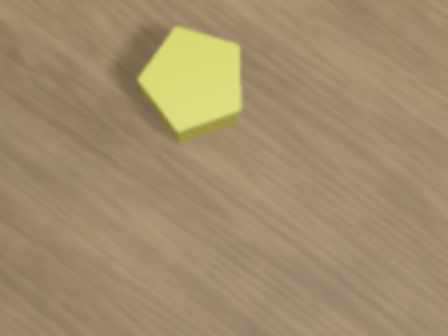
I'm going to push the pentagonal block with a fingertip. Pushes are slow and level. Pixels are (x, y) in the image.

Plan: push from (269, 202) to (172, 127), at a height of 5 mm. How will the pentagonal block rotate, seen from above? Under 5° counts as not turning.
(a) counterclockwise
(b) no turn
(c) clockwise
c
